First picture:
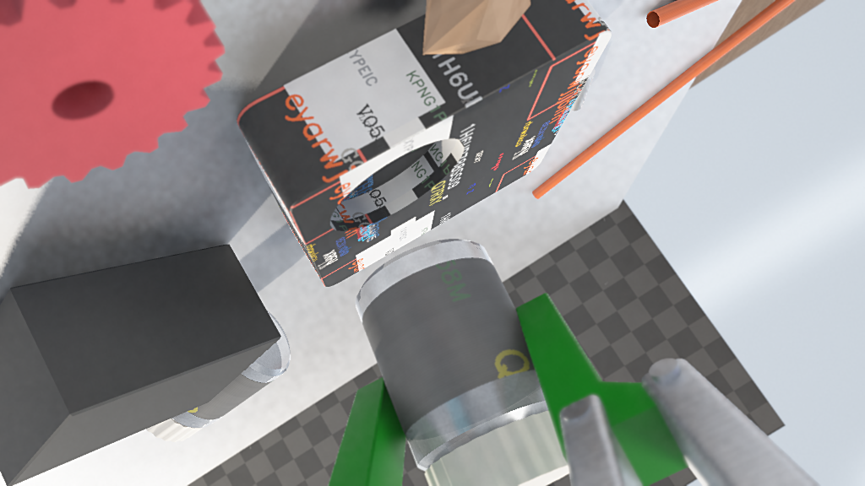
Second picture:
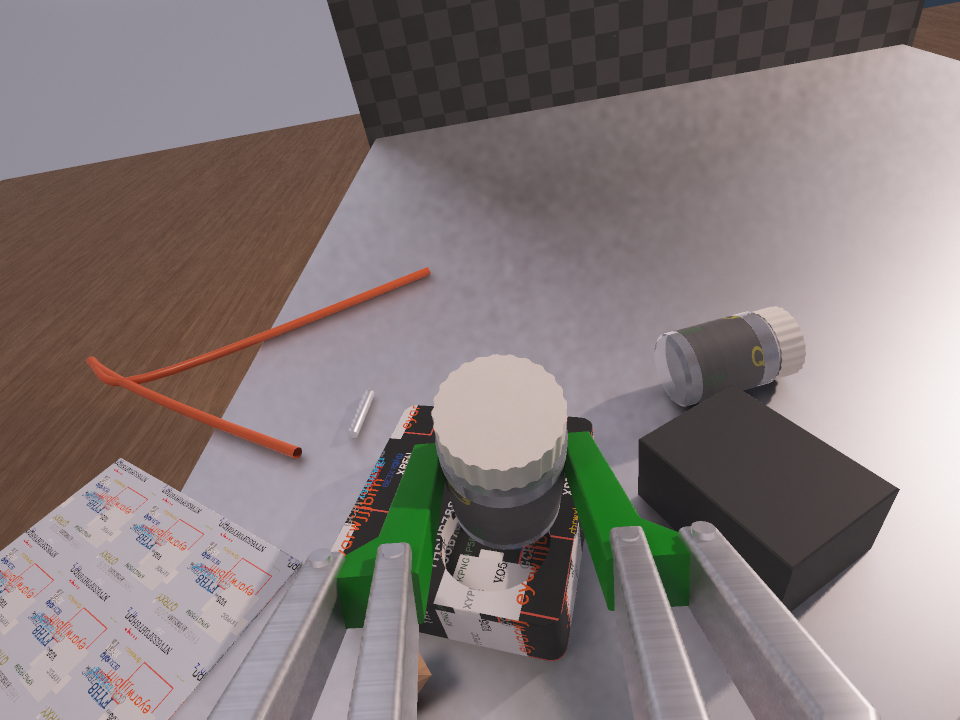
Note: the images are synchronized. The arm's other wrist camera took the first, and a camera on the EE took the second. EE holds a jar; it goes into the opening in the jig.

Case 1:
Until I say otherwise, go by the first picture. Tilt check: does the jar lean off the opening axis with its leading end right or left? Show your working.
Leading end at (419, 274)
50 mm back along its center line: (499, 455)
If it were straight, that would be at (524, 442)
The difference has a component of 25.7 px left
At about 4.16 px/mm, that's 25.7 / 4.16 = 6.2 mm
Its tail end leans asin(6.2 / 50) = 7° that way, so its leading end points right
So: right
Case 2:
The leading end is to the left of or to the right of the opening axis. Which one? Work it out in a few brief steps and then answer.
Leading end at (419, 274), opening at (398, 187)
Gap along the axis ≈ 23.3 mm
Pushed straight in, it lands at (374, 203)
Its miss has a component of 28.7 px left
Scale that way ≈ 3.7 px/mm
Offset = 28.7 / 3.7 = 7.8 mm
So: left
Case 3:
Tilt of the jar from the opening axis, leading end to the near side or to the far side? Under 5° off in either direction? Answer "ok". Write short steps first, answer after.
If it were straight, the jar would be seen about 80° from end-on
It's seen about 67° from end-on
Its tail end leans 80 - 67 = 13° to the near side, so its leading end points to the far side
So: far side
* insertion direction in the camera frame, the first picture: [-0.53, -0.83, 0.20]
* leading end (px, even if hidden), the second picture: (506, 497)
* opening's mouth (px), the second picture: (494, 537)
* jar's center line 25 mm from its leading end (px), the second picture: (503, 465)
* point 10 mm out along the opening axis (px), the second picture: (490, 522)
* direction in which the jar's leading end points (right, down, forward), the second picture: [0.07, 0.60, 0.80]
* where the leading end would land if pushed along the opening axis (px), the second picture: (515, 535)
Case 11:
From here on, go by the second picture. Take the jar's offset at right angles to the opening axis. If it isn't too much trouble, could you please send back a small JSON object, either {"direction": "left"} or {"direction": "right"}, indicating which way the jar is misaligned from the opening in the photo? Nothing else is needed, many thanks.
{"direction": "right"}
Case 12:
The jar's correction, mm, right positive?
-7.6 mm
